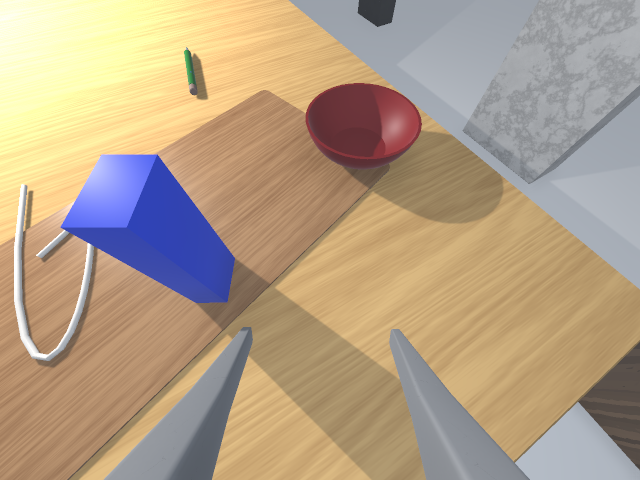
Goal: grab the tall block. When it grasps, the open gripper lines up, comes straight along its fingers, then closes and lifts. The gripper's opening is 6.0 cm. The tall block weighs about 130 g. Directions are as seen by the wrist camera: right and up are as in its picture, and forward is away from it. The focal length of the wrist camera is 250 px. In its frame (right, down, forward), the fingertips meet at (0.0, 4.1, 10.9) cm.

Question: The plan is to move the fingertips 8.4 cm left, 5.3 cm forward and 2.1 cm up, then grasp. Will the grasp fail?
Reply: No.

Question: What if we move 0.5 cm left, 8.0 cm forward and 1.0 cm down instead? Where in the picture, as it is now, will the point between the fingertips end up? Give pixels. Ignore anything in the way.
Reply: (313, 307)

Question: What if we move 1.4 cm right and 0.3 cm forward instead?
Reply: (352, 331)

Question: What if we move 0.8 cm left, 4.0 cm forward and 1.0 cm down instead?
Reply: (307, 325)

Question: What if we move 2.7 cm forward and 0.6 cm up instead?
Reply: (320, 304)

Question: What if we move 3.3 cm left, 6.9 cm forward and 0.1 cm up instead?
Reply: (273, 295)

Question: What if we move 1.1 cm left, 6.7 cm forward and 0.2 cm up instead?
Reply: (304, 296)

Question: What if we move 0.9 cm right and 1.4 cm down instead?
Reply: (341, 368)

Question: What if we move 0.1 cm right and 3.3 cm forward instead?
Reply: (322, 312)
